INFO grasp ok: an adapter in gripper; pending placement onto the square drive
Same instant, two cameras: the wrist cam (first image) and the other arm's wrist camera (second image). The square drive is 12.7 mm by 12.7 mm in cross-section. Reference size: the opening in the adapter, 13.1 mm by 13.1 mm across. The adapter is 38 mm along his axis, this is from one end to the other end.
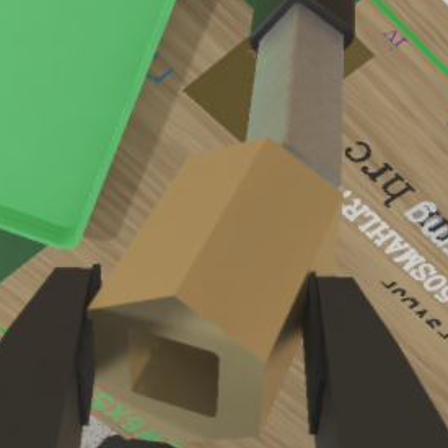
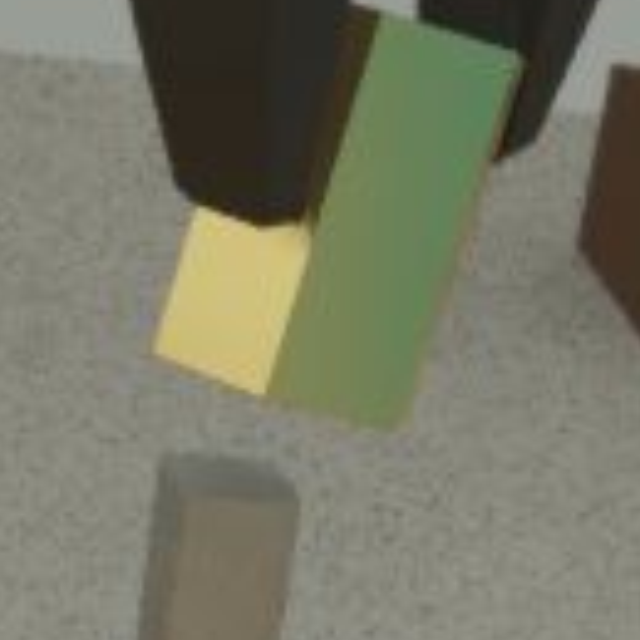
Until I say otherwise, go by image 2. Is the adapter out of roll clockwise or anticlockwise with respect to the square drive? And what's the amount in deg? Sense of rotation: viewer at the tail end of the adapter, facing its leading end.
36° anticlockwise
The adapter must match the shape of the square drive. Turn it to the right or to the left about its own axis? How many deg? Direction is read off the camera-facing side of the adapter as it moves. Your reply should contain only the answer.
36° left
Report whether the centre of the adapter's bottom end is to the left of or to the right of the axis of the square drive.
right
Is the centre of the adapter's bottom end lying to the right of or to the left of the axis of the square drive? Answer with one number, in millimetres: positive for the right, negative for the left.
4.1
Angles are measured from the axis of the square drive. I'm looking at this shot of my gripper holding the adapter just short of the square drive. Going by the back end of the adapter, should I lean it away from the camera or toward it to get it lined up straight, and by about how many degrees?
Toward the camera, 12°
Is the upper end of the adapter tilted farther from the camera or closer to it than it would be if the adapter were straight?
farther
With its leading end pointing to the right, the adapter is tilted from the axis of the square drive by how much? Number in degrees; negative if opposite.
-9
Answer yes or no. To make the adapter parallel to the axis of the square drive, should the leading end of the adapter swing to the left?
no
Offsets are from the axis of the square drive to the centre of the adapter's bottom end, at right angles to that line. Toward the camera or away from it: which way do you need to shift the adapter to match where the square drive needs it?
Toward
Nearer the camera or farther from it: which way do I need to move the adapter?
Nearer the camera.
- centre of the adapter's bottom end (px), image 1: (262, 209)
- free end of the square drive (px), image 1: (290, 185)
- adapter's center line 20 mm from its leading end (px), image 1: (220, 288)
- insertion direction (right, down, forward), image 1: [0.13, -0.62, 0.77]
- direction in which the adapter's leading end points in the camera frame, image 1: [0.38, -0.58, 0.72]
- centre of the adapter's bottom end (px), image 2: (283, 388)
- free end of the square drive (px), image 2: (230, 477)
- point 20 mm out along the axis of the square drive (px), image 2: (256, 291)
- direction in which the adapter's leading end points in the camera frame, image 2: [-0.28, 0.94, 0.21]
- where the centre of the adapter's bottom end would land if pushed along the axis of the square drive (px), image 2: (270, 476)
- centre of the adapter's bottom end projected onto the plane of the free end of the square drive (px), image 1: (266, 174)
